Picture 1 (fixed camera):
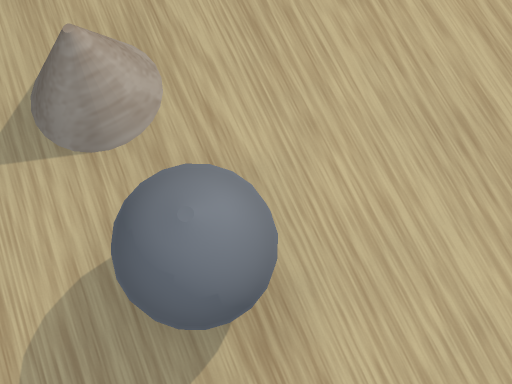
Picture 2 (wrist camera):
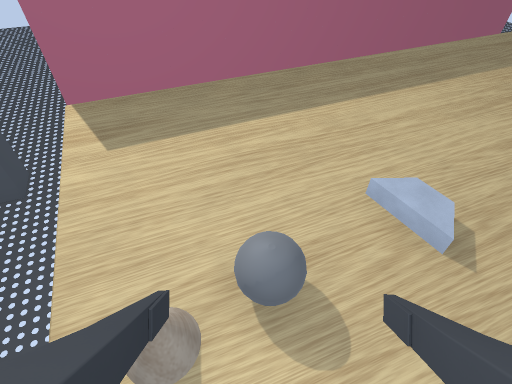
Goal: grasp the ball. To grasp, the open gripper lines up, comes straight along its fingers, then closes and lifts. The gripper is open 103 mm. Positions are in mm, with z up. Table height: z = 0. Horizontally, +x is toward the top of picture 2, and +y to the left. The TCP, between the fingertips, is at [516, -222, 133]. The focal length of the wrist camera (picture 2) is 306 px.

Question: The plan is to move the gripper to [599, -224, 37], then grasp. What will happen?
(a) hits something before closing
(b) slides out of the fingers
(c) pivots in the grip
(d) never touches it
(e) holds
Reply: e

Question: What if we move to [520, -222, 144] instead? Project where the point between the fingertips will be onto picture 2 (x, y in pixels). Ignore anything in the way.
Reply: [277, 285]

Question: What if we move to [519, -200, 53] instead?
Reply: [235, 354]
